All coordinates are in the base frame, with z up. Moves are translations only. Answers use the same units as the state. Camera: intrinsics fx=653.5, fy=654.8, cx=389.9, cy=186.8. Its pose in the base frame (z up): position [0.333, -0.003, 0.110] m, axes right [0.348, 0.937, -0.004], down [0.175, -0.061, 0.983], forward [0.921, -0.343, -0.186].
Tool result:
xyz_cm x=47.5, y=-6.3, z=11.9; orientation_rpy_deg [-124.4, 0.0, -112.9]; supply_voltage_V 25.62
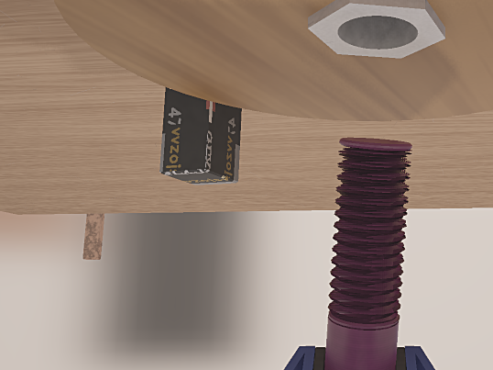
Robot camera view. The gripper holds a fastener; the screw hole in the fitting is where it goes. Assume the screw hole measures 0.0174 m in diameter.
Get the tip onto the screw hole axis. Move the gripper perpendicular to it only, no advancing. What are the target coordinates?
x=47.5, y=-6.3, z=11.9
